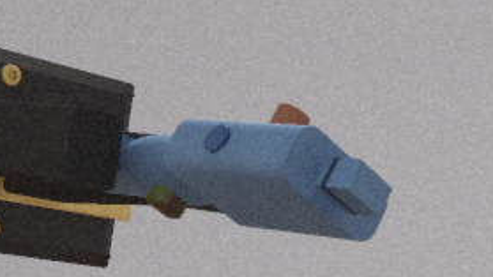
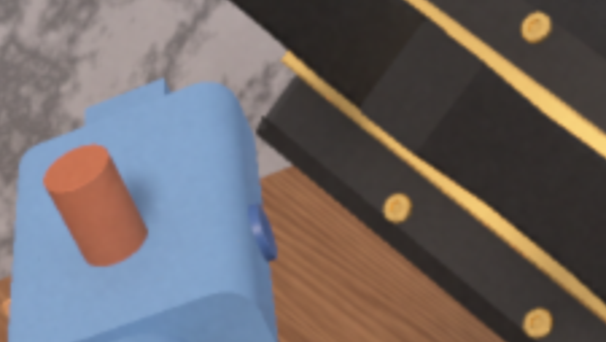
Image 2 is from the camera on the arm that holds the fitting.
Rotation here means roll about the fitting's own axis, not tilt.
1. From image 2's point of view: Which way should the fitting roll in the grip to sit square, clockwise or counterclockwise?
clockwise

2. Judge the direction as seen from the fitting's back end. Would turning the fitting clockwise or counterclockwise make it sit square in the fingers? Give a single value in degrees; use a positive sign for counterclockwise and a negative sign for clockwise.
-23

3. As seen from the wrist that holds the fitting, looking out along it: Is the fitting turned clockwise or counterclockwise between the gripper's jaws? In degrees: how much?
counterclockwise, 23°
